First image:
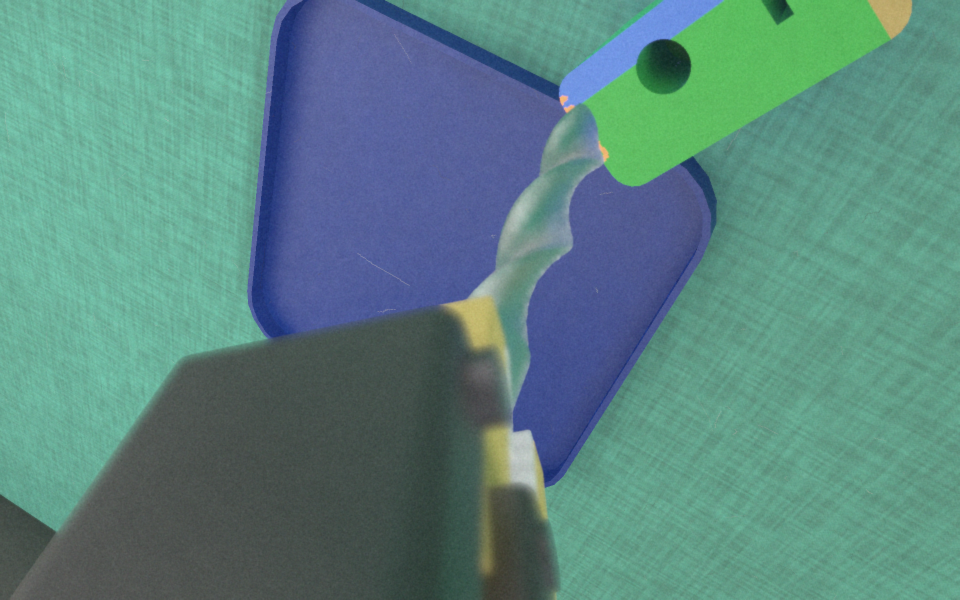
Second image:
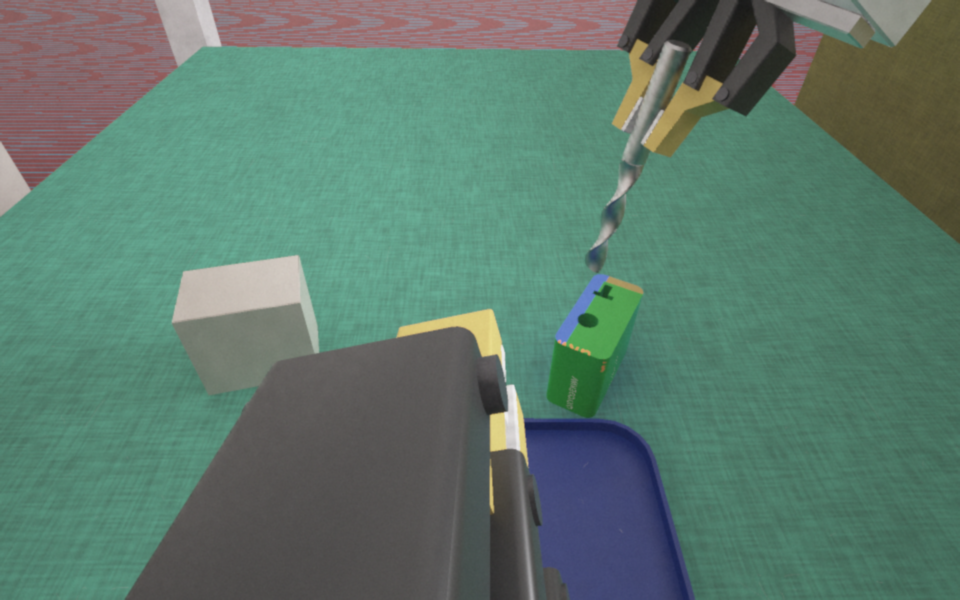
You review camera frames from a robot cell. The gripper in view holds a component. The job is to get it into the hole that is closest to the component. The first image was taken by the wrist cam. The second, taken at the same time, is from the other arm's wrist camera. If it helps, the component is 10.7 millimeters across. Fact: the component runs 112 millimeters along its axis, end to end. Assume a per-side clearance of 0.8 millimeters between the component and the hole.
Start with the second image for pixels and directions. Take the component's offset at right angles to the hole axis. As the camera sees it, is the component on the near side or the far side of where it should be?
the near side

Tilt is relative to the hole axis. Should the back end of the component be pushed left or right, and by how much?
Left, 8°

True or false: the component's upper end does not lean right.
false

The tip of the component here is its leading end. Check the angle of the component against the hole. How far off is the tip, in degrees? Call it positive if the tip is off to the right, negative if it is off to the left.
-8°

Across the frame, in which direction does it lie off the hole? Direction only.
left

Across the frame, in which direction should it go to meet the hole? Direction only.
right

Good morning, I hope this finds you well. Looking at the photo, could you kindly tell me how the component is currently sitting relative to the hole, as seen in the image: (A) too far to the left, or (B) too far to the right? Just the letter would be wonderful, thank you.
A
